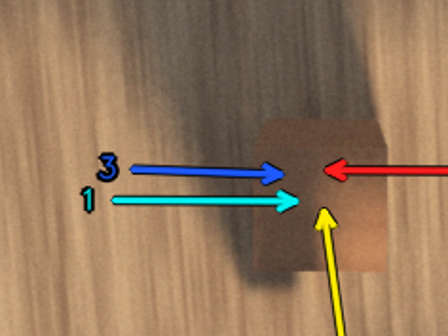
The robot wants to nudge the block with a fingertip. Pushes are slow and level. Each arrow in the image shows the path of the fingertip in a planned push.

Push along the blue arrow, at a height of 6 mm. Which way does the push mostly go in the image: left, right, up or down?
right

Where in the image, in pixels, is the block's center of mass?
(321, 188)

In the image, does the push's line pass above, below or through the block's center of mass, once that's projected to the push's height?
Through it

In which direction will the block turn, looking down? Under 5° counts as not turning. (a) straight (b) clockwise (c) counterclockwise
a
